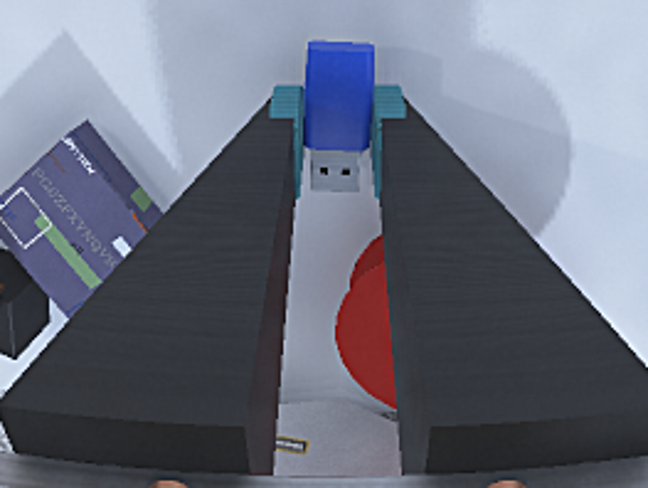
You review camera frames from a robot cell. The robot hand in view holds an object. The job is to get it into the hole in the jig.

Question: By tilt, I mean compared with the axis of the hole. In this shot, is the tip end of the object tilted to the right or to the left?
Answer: It's tilted to the left.

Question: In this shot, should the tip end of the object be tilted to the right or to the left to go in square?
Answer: It should be tilted to the right.

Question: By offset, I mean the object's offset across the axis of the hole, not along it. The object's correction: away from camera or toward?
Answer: Toward the camera.

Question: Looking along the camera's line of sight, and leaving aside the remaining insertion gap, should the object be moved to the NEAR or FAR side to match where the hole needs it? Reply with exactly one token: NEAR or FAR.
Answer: NEAR

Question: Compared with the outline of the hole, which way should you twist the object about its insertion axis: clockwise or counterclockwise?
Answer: Twist it clockwise.

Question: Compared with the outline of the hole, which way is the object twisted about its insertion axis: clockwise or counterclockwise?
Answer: It's twisted counterclockwise.

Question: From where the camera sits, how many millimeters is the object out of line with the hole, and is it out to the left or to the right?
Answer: 13.9 mm, to the right

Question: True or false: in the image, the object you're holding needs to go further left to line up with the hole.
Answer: True
